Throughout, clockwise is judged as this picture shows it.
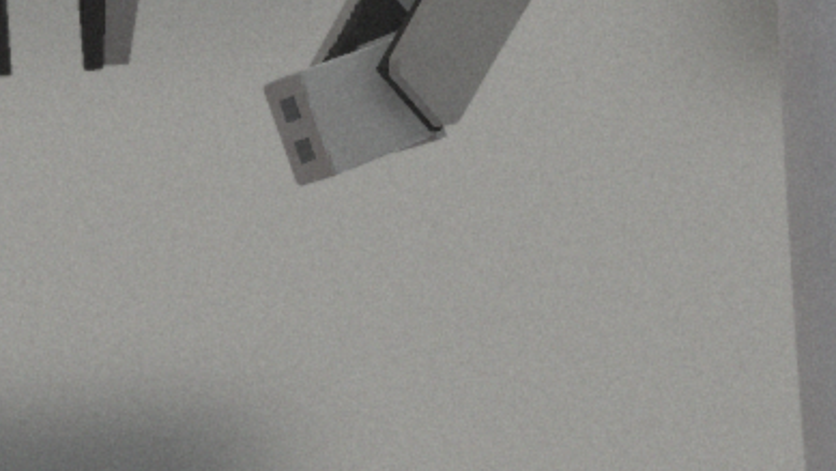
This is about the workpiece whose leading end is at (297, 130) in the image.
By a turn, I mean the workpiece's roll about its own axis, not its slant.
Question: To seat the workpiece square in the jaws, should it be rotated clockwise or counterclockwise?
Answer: Clockwise
